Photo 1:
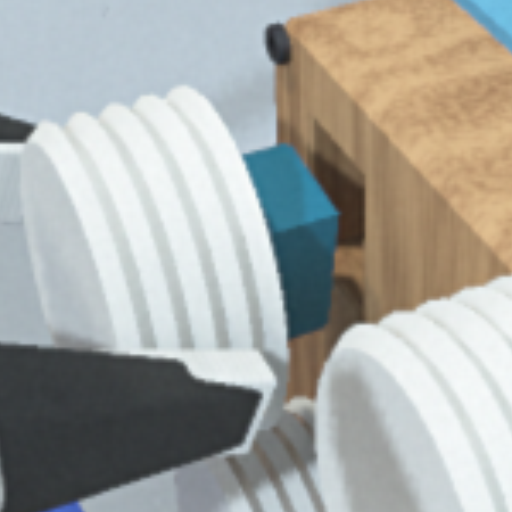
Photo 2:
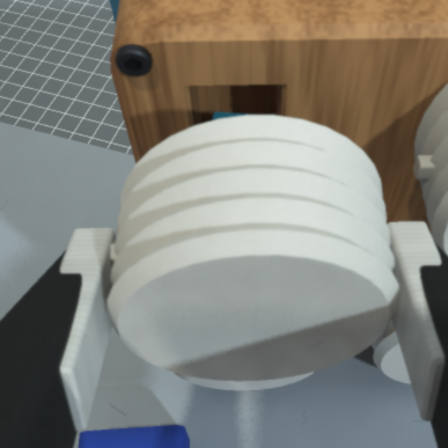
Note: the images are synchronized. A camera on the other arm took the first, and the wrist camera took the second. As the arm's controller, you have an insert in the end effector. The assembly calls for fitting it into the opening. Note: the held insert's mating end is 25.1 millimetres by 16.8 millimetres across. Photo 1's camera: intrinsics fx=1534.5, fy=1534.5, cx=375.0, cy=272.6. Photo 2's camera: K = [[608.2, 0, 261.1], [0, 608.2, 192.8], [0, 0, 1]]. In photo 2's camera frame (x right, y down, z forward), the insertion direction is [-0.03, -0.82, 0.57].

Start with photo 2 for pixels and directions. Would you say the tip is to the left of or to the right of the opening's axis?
right
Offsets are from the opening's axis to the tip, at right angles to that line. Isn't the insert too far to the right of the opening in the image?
Yes
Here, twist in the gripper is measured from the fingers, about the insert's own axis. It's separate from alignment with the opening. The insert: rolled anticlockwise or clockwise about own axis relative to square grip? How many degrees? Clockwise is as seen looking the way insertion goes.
8° clockwise
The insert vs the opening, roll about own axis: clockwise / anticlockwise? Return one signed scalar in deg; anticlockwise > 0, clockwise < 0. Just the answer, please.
-8
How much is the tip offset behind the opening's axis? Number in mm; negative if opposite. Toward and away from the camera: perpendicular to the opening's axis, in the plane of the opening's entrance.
+0.4
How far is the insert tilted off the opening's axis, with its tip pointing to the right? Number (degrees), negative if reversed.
0
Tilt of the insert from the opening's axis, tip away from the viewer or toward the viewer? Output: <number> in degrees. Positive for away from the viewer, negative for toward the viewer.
0
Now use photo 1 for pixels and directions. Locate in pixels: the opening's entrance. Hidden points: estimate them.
[335, 215]
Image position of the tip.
[310, 235]
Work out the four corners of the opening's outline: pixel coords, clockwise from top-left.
[308, 115], [362, 177], [360, 313], [310, 248]
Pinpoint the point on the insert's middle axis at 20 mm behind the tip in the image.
[190, 272]
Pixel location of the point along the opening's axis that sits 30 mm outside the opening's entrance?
[154, 270]
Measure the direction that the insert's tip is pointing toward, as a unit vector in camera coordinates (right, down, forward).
[0.88, -0.29, 0.37]
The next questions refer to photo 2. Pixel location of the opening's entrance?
[237, 132]
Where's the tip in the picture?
[249, 154]
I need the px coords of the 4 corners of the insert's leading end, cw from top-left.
[215, 111], [298, 118], [278, 189], [206, 185]
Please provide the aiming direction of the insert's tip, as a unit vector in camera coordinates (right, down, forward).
[-0.03, -0.82, 0.57]
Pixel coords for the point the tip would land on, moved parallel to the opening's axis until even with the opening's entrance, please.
[249, 133]
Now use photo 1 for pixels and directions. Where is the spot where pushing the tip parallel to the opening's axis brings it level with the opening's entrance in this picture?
[342, 225]
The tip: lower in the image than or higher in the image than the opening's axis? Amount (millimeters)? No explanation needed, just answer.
1.9 mm lower
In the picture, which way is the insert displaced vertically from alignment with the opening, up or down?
Down
